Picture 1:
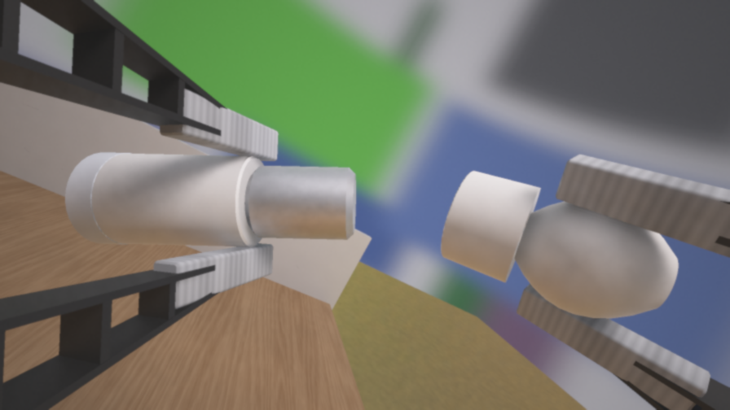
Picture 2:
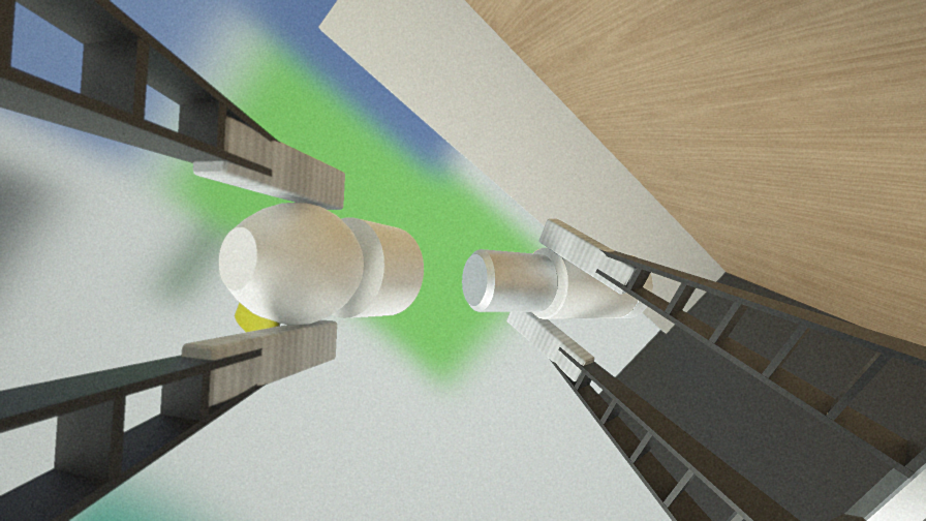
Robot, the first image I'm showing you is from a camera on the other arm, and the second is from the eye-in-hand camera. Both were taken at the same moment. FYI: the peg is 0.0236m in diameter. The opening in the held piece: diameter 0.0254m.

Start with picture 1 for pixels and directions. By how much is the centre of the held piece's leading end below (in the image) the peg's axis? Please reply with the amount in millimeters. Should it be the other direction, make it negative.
2.8
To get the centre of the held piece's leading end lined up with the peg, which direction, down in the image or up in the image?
Up
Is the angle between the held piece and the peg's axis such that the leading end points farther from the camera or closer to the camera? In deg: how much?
29.5° farther
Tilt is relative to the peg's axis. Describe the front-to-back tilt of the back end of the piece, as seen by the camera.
Leaning toward the camera
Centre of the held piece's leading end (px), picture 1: [459, 214]
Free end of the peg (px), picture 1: [354, 203]
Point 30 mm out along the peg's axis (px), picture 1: [446, 205]
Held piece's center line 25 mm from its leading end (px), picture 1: [544, 243]
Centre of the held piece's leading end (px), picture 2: [388, 270]
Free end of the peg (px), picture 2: [474, 280]
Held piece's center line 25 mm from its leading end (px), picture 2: [329, 266]
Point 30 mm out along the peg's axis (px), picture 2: [397, 276]
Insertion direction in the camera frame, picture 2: [0.89, 0.06, 0.46]
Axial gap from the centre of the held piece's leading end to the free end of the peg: 34.1 mm
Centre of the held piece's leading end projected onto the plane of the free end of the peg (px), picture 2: [477, 275]
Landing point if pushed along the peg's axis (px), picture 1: [354, 212]
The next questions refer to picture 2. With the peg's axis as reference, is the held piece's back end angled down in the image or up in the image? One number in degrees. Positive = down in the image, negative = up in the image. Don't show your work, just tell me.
-0.9
